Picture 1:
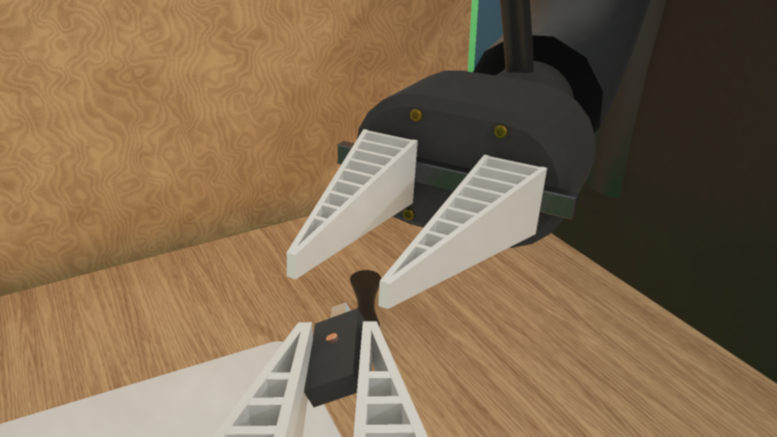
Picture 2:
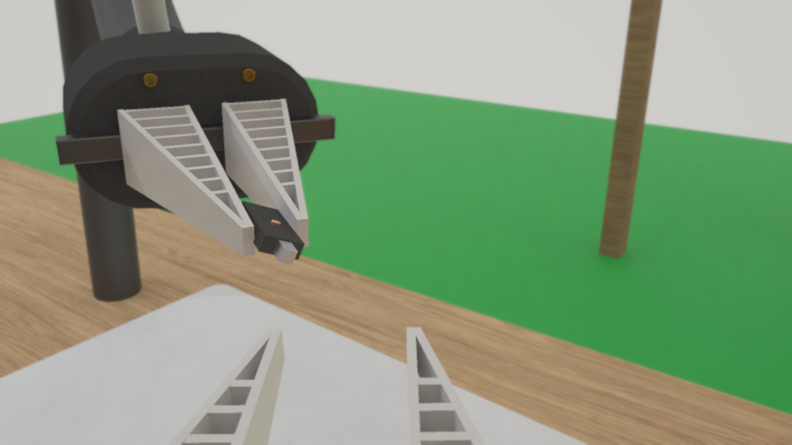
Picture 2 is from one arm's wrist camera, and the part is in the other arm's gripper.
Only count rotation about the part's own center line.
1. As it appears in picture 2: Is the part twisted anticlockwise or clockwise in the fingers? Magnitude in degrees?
clockwise, 23 deg
